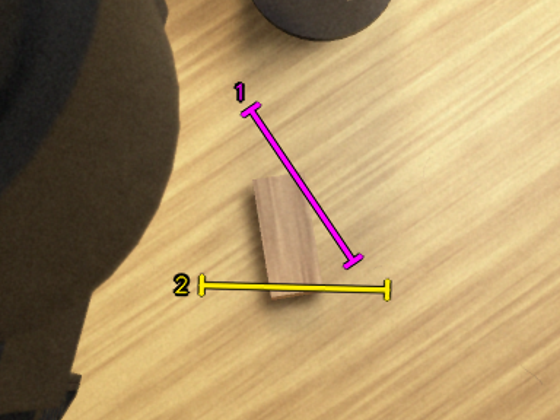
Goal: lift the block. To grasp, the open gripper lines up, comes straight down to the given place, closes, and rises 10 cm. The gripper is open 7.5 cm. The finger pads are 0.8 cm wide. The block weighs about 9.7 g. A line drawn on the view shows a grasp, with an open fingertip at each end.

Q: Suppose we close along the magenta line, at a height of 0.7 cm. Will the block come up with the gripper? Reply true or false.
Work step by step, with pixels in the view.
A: Open fingertips: (250, 109) and (353, 261)
Way in: clear.
The fingers overlap it by 1.0 cm from their tips.
They meet a corner or a slope.
That's too steep for friction to hold.
Answer: false
